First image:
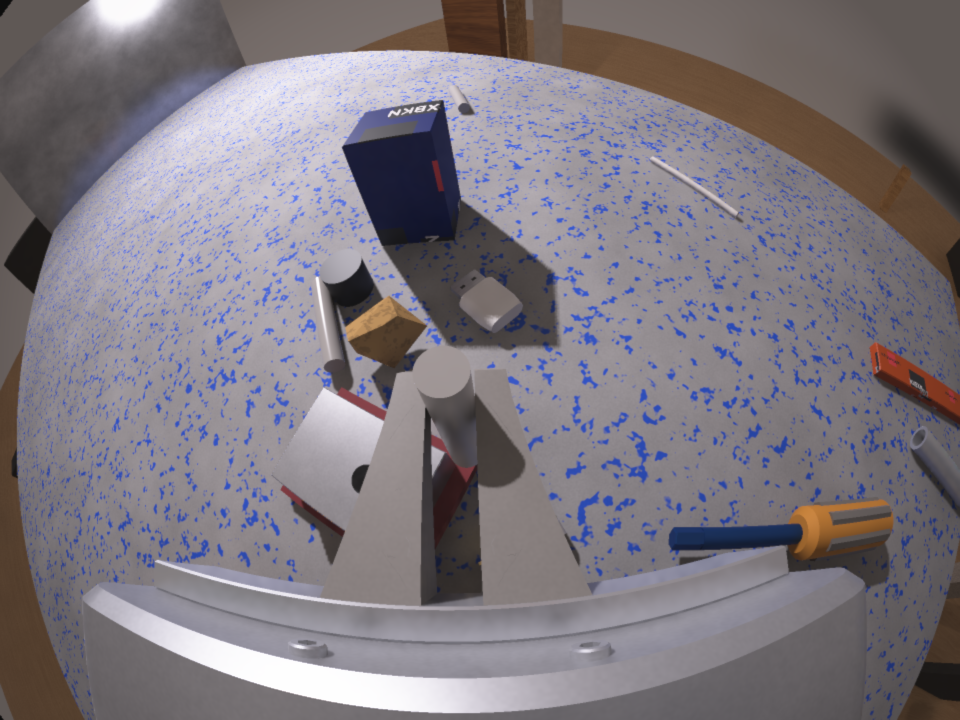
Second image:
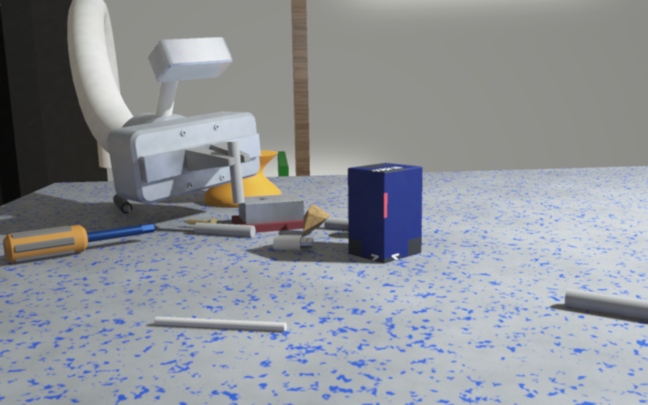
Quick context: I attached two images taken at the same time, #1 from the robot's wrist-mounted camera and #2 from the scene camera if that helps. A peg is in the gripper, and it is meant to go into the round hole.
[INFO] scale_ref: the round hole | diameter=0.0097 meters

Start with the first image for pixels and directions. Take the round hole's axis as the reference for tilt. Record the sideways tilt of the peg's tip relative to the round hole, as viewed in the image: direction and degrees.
Left, 3.7°
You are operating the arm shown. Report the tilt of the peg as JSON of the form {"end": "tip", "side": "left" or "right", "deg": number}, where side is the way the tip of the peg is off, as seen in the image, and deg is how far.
{"end": "tip", "side": "left", "deg": 3.7}
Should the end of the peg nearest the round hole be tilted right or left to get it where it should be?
right
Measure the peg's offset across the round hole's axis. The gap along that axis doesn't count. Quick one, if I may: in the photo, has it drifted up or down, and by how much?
Up, 8.5 mm
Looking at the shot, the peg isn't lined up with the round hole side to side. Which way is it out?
Right
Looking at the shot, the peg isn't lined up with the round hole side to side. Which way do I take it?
Left
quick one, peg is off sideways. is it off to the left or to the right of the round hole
to the right
